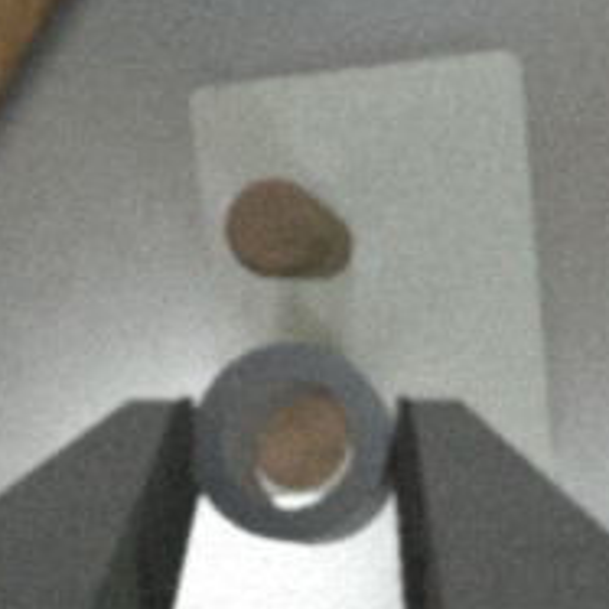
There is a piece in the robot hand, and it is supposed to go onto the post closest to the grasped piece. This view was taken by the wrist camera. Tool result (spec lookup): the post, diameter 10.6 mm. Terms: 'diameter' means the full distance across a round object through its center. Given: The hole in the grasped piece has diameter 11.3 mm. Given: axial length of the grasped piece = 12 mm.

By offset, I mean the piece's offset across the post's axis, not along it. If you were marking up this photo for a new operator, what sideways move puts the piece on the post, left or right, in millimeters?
Left, 3.1 mm
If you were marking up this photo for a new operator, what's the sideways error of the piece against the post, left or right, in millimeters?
Right, 3.1 mm
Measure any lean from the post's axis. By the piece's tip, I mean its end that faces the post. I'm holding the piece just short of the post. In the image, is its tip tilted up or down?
Down
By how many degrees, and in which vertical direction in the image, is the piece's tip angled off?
15.3° down
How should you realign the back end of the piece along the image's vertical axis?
Tilt it down
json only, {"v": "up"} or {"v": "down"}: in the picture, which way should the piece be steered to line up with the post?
{"v": "down"}
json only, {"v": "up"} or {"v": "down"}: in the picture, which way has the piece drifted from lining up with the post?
{"v": "up"}
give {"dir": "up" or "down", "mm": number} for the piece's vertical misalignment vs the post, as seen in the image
{"dir": "up", "mm": 0.9}
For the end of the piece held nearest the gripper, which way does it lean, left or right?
left
